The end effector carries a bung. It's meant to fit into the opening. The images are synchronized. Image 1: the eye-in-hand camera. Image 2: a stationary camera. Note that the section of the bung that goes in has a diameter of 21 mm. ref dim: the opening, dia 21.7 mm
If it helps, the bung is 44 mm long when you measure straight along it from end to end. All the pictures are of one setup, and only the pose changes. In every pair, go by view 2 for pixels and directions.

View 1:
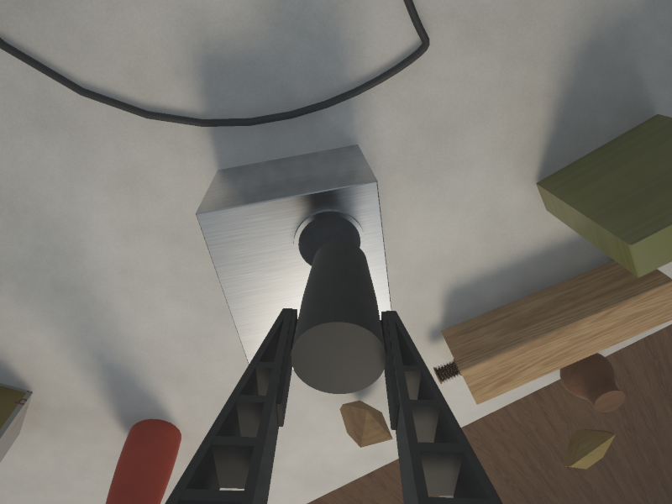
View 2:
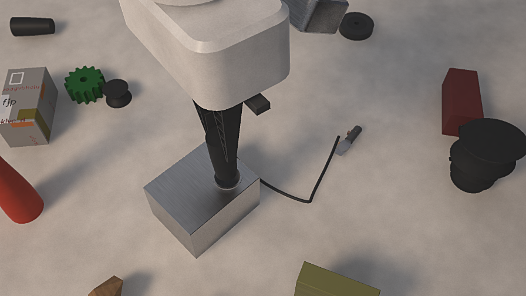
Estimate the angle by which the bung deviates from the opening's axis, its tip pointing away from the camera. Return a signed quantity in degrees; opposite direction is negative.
-6
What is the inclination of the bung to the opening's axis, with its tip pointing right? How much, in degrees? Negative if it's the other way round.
3
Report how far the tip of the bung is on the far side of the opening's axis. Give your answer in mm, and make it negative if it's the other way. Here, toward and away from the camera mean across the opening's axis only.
-3
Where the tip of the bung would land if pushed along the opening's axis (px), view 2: [227, 179]

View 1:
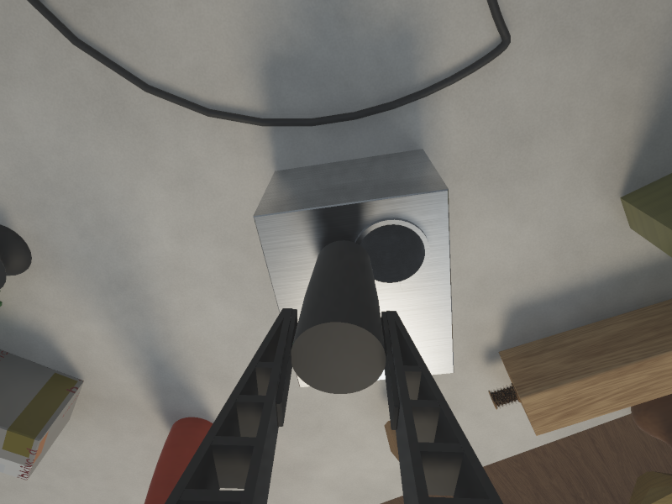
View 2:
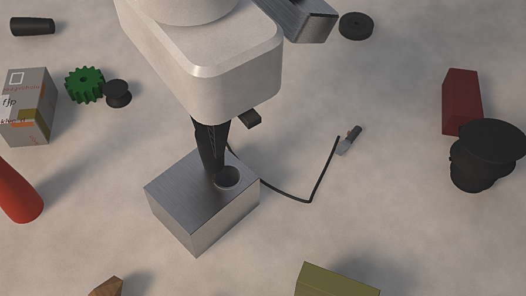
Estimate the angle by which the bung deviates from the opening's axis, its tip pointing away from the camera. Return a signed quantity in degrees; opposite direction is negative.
-1
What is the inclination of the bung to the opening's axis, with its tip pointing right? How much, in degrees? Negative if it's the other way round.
1
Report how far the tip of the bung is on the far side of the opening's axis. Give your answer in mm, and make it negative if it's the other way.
12
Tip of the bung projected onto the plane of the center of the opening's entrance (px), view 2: [214, 165]

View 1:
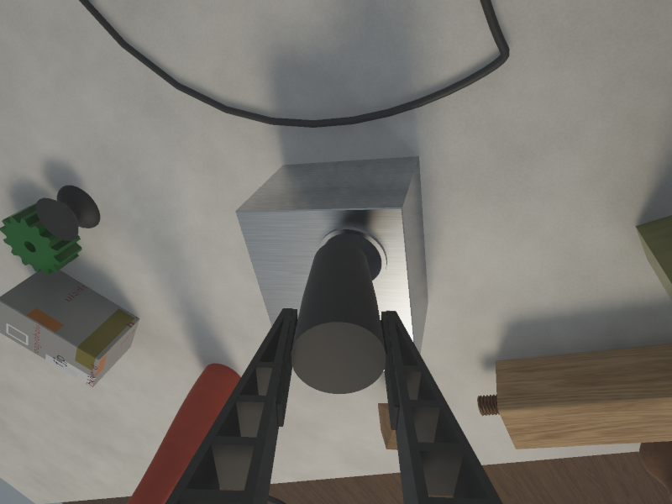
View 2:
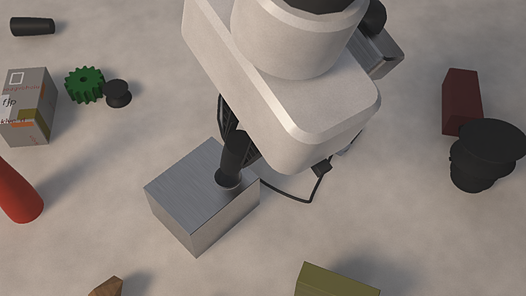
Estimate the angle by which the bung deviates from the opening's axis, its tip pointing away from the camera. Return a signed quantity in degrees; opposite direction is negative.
11
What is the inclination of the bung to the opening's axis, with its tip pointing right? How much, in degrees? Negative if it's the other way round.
-11
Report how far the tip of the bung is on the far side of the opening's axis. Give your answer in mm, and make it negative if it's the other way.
3
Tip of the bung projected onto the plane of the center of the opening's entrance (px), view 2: [231, 172]
